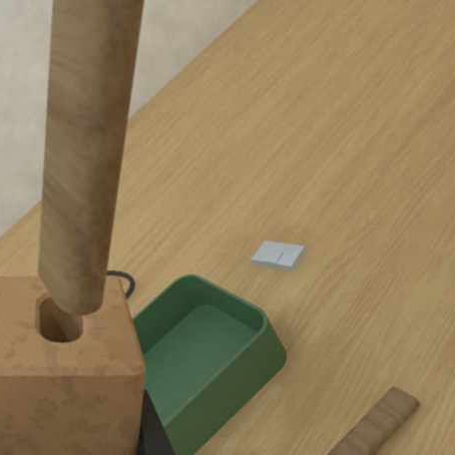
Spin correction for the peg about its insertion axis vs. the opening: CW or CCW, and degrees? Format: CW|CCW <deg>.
CW 21

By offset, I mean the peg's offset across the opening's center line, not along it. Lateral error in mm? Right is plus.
1.4 mm

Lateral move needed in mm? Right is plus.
-1.4 mm

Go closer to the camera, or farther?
Farther.

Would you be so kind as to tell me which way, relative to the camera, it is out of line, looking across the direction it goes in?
Toward the camera

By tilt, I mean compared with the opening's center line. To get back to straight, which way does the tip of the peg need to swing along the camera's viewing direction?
Toward the camera

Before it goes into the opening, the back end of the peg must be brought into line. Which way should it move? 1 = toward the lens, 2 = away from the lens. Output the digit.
2

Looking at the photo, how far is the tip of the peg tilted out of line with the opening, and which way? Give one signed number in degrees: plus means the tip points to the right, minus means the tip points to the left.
-3°

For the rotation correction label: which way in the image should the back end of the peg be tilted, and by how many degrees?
Left, 3°

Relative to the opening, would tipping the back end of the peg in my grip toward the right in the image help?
No
